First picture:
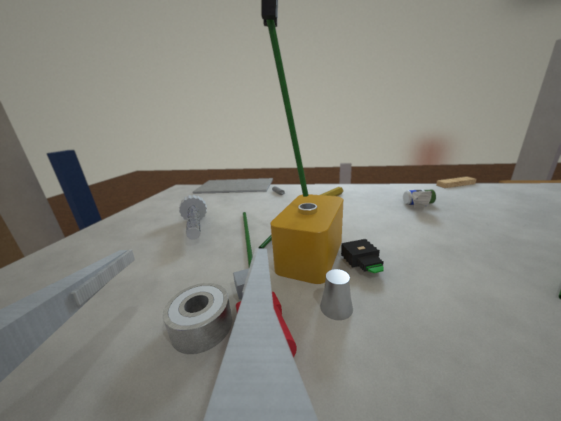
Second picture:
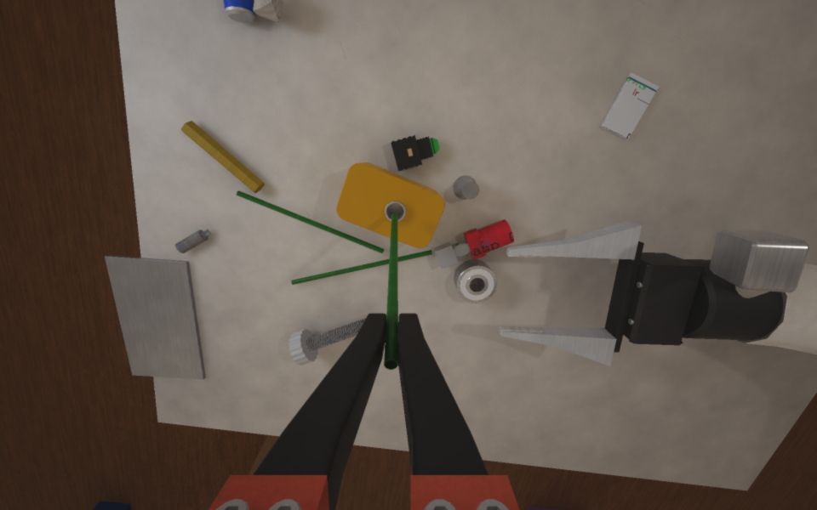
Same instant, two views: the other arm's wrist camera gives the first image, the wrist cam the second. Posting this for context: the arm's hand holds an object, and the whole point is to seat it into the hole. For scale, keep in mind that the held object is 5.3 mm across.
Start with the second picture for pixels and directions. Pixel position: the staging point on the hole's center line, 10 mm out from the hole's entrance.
(394, 213)
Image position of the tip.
(394, 215)
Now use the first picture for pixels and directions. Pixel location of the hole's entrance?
(307, 206)
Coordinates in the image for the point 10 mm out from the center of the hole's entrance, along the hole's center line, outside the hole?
(307, 196)
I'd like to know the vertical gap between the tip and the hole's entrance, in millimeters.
10.8 mm
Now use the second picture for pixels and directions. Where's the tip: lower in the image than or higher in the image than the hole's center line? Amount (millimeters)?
lower, 1.6 mm
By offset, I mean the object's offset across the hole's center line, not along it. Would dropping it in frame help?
No
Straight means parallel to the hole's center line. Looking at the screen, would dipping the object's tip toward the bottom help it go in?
Yes
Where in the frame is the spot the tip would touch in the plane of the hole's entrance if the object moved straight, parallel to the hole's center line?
(395, 213)
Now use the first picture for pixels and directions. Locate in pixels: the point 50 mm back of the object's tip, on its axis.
(295, 142)
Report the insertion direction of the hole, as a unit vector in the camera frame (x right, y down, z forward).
[0.06, 0.92, 0.38]
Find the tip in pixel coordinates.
(305, 195)
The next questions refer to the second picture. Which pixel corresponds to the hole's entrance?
(395, 211)
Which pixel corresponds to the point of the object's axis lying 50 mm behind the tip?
(394, 240)
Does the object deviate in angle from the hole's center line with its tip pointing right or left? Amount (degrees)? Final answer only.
left, 1°
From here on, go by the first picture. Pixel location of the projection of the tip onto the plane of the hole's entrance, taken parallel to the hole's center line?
(306, 206)
